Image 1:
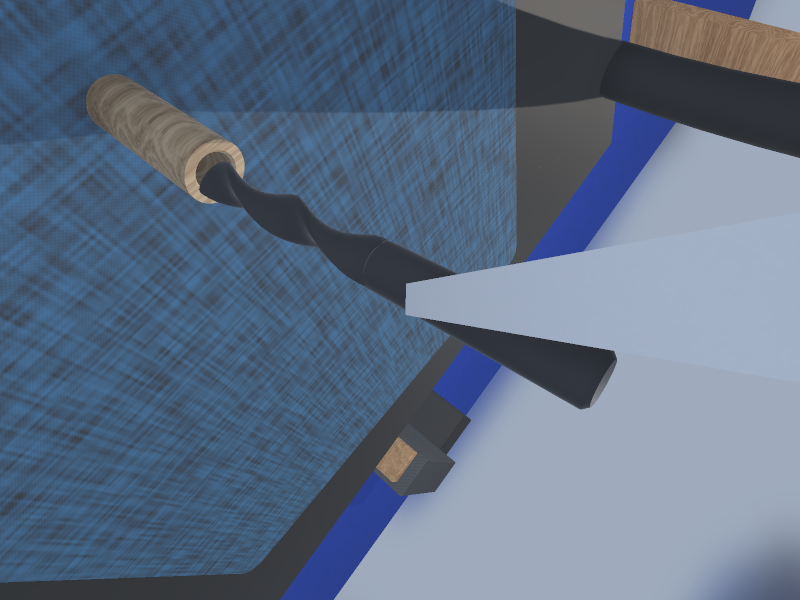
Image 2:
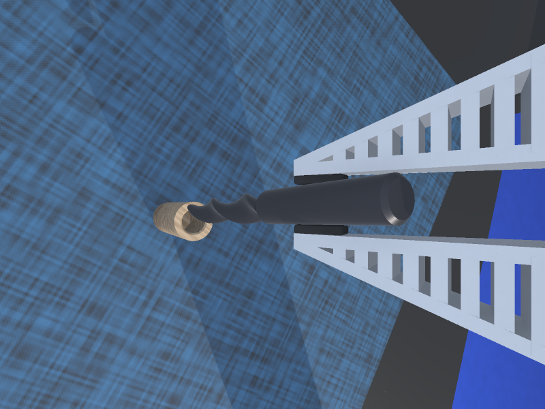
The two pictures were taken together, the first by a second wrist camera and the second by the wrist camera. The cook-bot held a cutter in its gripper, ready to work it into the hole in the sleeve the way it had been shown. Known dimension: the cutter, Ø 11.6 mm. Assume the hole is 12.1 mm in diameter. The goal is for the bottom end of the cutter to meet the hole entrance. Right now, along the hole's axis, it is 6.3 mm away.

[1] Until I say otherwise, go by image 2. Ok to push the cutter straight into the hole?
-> Not yet. Tilt the cutter's back end 3° toward the bottom of the picture and 5° toward the viewer, pivoting on its leading end. Shift the cutter 5.1 mm toward the bottom of the picture and 0.6 mm away from the viewer. Then slide it straight in.
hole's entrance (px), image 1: (215, 172)
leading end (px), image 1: (213, 177)
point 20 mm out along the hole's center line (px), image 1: (257, 201)
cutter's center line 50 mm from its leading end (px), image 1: (336, 242)
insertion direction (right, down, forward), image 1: [-0.74, -0.51, 0.44]
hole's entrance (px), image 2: (194, 221)
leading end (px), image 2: (197, 211)
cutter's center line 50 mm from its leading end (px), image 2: (249, 208)
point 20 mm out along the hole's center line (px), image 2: (206, 223)
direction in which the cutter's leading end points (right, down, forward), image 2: [-0.56, 0.04, 0.82]
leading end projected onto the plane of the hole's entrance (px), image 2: (194, 211)
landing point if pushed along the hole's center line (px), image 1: (201, 168)
